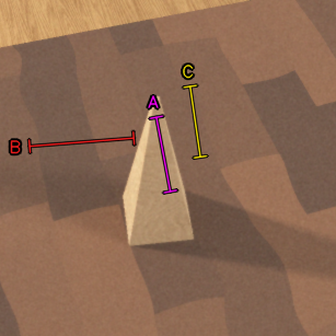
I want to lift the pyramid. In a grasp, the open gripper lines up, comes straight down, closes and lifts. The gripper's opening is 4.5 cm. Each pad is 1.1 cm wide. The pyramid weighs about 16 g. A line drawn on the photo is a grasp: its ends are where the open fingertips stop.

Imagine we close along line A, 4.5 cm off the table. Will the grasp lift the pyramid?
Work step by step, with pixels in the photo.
Open fingertips: [156, 117] and [170, 191]
Way in: clear.
The fingers overlap it by 3.3 cm from their tips.
Width at the pads: 1.3 cm
Once gripped, the pads press on it about 10° from head-on.
Weight: about 16 g
Center of mass: [157, 189], 0.2 cm horizontally from the middle of where it's gripped
The pads can hold that.
Answer: Yes.
